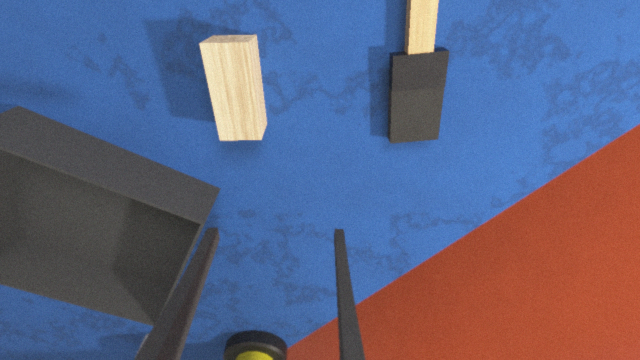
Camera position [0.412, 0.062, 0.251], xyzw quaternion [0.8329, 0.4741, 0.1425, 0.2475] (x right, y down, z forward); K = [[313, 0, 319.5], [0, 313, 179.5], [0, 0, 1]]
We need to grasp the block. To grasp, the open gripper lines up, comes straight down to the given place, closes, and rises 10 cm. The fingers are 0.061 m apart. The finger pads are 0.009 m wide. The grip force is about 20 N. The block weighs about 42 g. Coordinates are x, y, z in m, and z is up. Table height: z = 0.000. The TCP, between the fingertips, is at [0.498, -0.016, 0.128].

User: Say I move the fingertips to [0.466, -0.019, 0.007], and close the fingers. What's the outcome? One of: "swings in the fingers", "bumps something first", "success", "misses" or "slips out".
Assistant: bumps something first

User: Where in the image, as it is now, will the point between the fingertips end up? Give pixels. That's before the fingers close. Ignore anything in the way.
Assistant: [267, 105]

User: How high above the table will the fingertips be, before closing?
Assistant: 0.007 m
